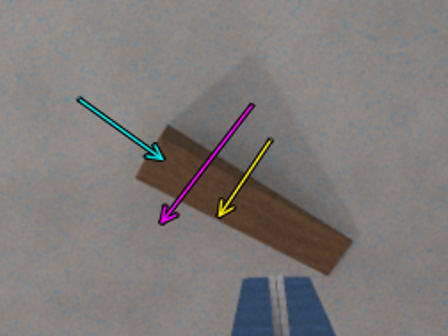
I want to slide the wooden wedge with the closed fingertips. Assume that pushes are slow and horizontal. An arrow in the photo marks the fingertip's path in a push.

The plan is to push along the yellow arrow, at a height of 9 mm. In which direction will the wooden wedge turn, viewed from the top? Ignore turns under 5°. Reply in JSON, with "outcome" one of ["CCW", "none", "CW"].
{"outcome": "CW"}
